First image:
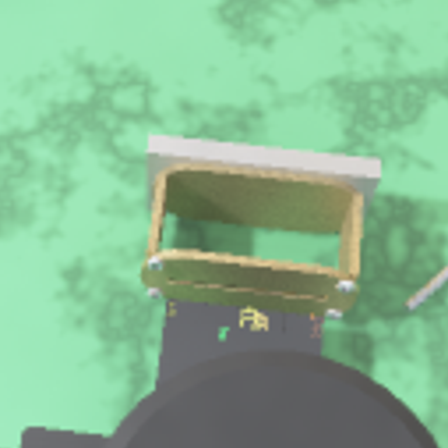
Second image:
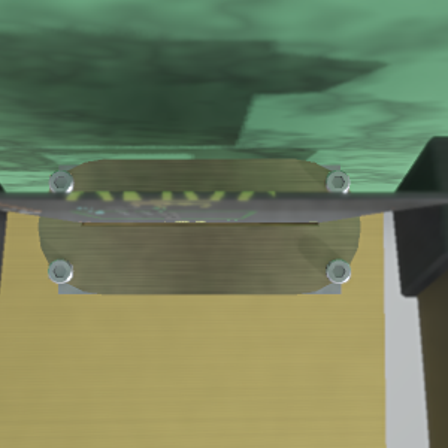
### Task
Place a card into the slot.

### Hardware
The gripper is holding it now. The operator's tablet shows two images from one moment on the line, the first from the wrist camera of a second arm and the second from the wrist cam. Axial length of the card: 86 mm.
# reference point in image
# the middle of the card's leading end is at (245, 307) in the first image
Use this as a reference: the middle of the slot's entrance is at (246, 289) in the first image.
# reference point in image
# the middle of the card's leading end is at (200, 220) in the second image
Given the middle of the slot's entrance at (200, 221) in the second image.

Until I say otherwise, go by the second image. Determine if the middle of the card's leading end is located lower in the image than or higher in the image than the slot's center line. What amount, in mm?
0.0 mm
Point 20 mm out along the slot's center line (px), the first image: (241, 342)
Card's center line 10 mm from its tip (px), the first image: (242, 334)
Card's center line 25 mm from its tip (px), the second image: (200, 216)
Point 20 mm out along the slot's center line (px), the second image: (200, 218)
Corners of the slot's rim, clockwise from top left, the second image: (85, 217), (314, 217), (314, 224), (85, 224)
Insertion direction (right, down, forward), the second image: [0.00, 0.04, 1.00]
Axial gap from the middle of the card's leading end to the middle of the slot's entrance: 6.9 mm
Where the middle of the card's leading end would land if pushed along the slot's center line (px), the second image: (200, 221)
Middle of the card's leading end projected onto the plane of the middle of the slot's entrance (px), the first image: (246, 290)
